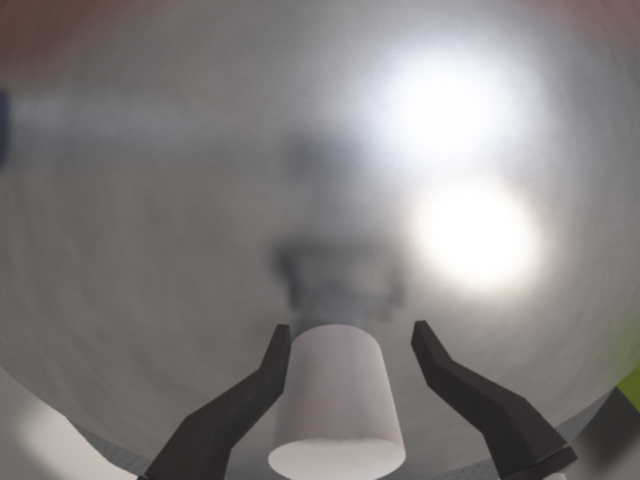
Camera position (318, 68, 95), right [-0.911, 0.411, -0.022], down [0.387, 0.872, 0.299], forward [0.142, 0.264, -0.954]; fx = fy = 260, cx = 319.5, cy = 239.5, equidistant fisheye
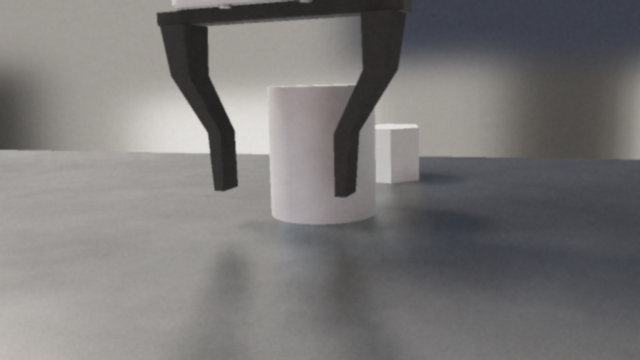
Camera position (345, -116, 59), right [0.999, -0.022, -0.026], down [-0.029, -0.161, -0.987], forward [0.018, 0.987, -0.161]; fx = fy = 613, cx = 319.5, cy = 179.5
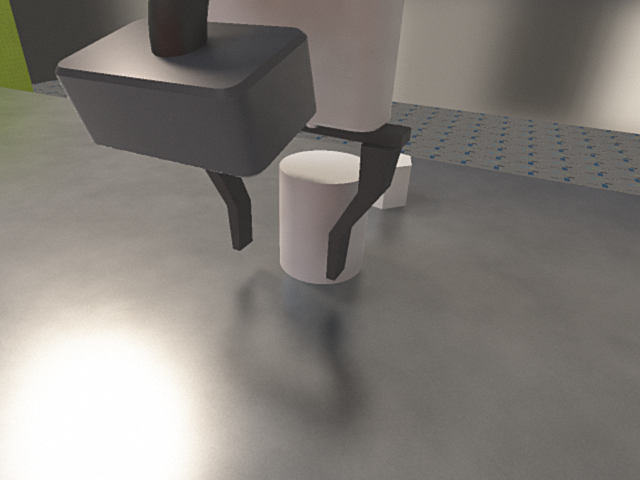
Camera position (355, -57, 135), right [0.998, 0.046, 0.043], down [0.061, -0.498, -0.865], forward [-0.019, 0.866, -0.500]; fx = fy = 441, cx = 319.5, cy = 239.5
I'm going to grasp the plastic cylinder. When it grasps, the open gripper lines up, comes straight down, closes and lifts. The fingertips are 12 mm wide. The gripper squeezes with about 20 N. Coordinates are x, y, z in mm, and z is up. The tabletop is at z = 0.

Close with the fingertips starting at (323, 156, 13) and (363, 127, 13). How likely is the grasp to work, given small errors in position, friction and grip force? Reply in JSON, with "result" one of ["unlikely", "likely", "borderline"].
{"result": "borderline"}
